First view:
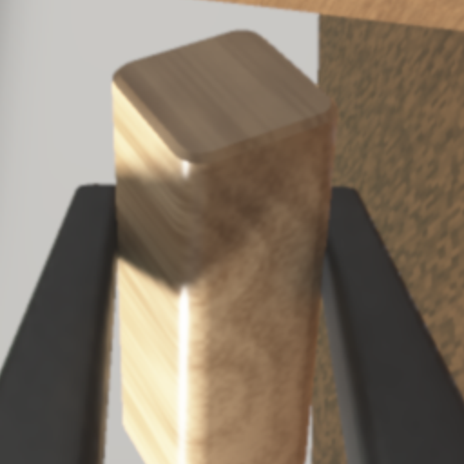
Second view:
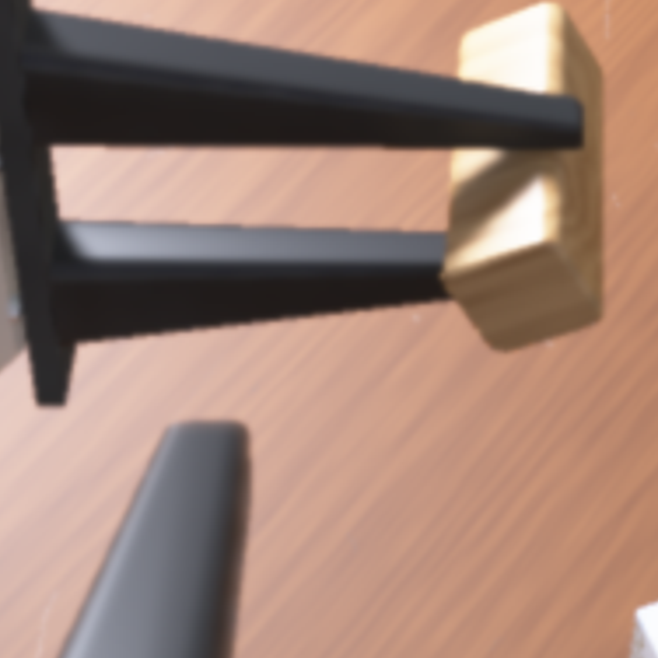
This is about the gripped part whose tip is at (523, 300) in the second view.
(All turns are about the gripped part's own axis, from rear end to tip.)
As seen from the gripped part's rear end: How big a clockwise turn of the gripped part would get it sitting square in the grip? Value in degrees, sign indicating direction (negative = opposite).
-28.9
